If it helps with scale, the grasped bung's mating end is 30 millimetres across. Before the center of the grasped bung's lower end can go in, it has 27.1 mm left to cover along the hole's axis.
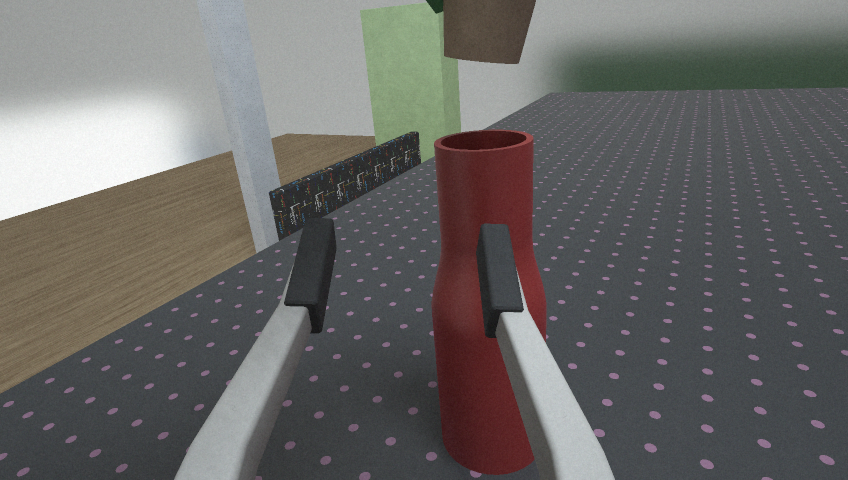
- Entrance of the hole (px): (483, 139)
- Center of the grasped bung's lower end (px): (481, 59)
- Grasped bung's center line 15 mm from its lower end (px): (487, 10)
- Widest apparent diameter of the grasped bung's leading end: 75 px
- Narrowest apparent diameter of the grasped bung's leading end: 5 px
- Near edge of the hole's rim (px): (483, 149)
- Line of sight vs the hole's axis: 78 degrees
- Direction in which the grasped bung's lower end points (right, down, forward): [-0.08, 0.91, 0.41]
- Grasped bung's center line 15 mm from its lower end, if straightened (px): (479, 10)
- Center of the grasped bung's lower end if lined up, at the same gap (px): (480, 59)
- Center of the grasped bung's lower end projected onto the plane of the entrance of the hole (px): (483, 138)
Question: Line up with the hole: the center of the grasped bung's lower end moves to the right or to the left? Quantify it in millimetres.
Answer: 0 mm
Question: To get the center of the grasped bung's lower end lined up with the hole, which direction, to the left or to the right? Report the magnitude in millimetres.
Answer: 0 mm
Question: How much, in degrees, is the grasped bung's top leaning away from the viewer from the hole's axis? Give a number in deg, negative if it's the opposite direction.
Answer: 0
